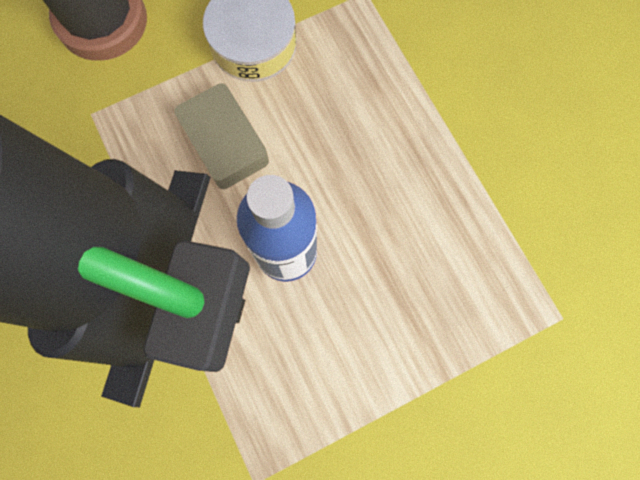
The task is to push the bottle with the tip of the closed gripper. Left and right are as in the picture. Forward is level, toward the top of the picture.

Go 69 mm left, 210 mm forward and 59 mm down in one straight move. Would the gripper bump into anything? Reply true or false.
false
